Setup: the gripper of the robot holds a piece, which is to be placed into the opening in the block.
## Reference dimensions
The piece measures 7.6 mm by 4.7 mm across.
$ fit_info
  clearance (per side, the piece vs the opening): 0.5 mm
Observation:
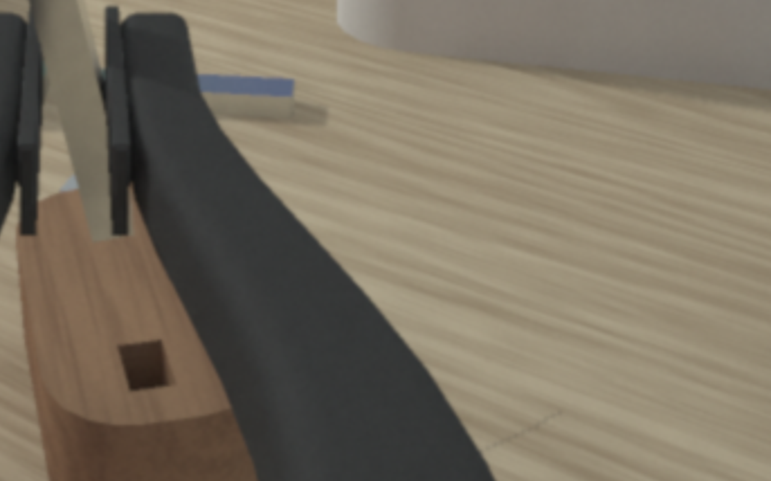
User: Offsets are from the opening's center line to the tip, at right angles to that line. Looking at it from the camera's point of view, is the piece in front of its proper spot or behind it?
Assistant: front

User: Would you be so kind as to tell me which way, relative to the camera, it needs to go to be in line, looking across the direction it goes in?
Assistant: Away from the camera

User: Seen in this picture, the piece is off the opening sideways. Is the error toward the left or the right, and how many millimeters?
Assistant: Toward the left, 3.2 mm

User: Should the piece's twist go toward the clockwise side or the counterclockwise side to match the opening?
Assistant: counterclockwise

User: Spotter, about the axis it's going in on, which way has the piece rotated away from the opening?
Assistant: Clockwise

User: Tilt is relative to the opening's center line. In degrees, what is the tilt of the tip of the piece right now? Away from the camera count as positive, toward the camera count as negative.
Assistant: +4°

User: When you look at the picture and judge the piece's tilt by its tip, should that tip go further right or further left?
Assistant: The tip should go further left.

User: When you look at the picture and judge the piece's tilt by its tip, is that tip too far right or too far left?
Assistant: The tip is too far right.

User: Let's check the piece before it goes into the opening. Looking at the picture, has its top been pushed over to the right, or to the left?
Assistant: Left
